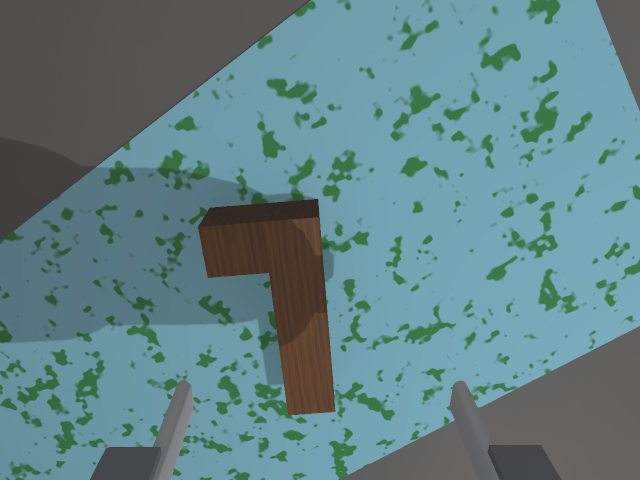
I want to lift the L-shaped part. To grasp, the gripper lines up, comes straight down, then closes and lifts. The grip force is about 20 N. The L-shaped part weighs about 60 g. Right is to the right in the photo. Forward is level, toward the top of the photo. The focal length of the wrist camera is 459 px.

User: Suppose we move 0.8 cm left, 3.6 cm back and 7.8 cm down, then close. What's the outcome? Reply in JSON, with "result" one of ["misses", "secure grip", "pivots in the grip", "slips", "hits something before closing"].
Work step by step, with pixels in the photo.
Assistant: Open fingertips: [218, 346] and [386, 346]
Their height above the table: 1.7 cm
Way in: clear.
The fingers overlap it by 1.0 cm from their tips.
Width at the pads: 2.6 cm
Once gripped, the pads press on it head-on.
Weight: about 60 g
Center of mass: [290, 297], 3.0 cm horizontally from the middle of where it's gripped
The pads can hold that.
Answer: {"result": "secure grip"}

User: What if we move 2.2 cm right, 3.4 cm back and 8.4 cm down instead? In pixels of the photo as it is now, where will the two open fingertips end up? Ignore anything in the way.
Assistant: [276, 337] and [439, 337]

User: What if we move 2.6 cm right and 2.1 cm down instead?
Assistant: [271, 357] and [500, 357]
